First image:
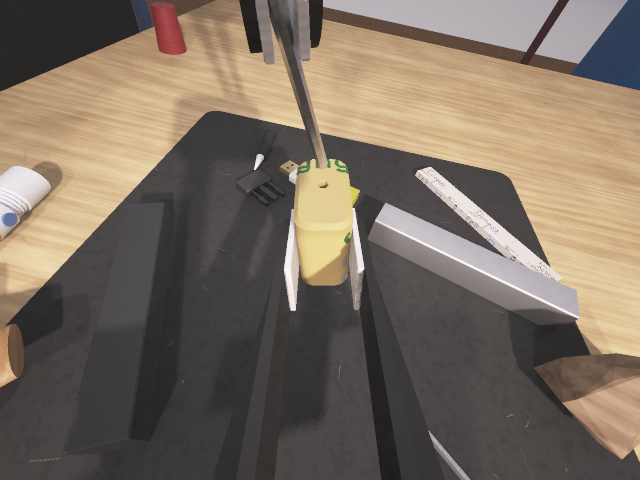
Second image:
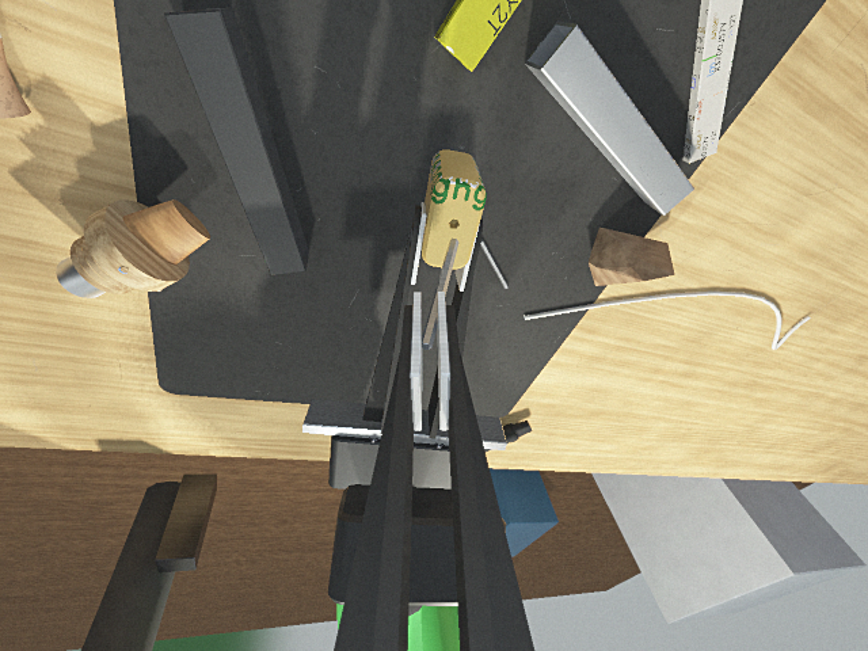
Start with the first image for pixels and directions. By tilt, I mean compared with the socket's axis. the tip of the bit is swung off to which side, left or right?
right

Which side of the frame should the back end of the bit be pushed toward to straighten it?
Right

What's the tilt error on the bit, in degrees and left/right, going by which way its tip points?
10° right

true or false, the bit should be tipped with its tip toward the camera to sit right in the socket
true

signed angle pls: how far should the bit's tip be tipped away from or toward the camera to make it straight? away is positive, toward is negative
-13°

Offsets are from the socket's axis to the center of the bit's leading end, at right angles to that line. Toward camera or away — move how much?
2 mm away from the camera.

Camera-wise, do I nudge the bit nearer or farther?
farther

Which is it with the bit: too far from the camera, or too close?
Too close to the camera, 2 mm.
